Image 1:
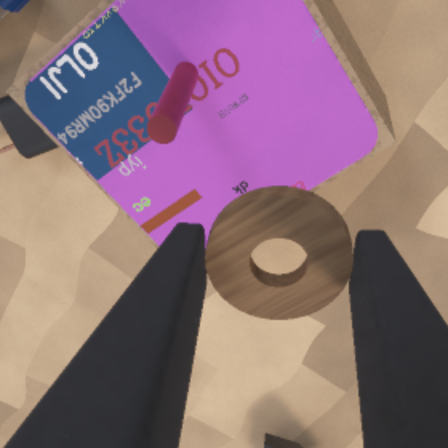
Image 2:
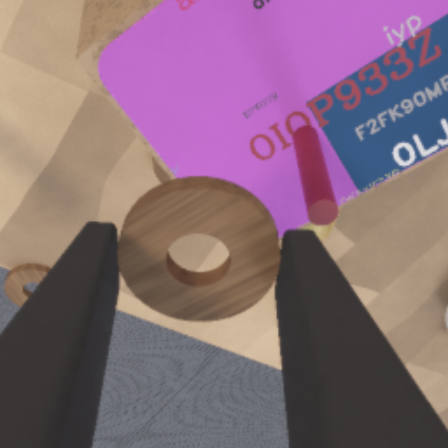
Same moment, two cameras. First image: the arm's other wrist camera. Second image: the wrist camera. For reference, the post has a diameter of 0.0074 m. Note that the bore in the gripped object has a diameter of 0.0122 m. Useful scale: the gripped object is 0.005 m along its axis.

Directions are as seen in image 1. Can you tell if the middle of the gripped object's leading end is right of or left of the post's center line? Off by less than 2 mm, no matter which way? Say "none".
Right

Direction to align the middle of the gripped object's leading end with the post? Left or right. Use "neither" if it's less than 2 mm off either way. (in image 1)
Left

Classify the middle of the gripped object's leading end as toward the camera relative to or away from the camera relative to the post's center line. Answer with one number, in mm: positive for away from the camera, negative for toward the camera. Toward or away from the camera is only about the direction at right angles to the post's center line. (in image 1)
+4.5

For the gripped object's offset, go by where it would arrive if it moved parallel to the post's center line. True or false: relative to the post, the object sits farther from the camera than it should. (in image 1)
True
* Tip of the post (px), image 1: (161, 129)
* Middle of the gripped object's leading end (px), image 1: (279, 250)
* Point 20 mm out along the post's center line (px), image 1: (145, 165)
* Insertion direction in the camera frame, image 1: [0.05, -0.65, 0.76]
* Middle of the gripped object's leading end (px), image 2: (199, 246)
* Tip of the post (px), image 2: (323, 213)
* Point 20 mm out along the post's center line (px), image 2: (334, 260)
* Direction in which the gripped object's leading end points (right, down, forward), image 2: [0.07, -0.67, 0.74]
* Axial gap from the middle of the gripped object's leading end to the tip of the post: 33.7 mm
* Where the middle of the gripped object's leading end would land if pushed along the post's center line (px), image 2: (202, 164)
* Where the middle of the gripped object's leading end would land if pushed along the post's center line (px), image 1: (281, 178)

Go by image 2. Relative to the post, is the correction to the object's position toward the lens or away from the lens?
Away from the lens

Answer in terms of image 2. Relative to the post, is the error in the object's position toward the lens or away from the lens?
Toward the lens

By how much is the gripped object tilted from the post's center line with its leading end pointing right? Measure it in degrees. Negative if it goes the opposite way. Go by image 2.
+1
